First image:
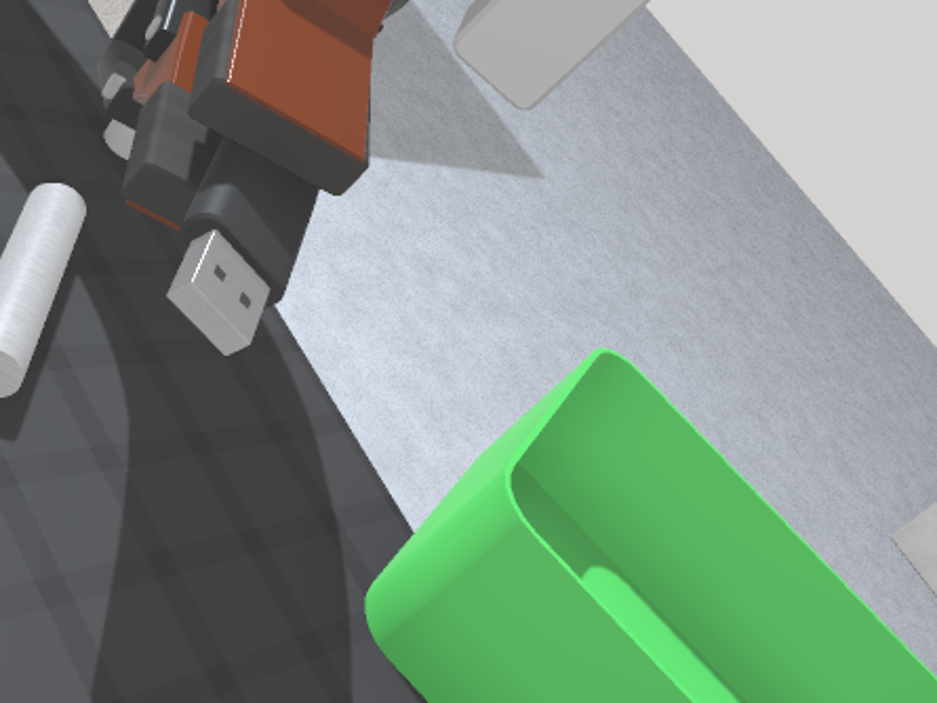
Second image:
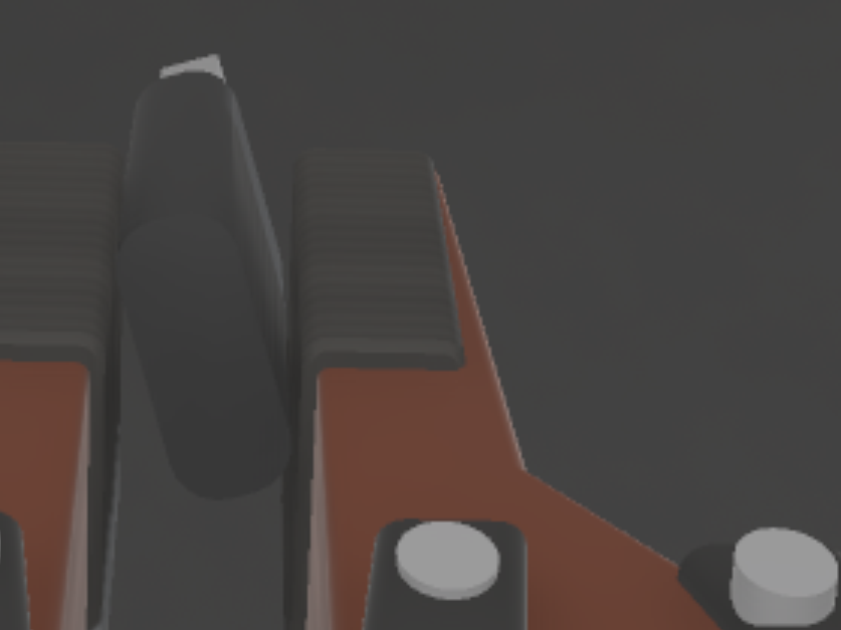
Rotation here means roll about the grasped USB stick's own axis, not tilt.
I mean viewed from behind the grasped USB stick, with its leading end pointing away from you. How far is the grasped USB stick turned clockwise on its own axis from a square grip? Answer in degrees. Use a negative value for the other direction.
-17
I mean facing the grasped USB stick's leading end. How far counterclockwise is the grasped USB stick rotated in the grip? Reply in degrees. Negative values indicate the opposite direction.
-17
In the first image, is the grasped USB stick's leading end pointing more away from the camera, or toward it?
Toward
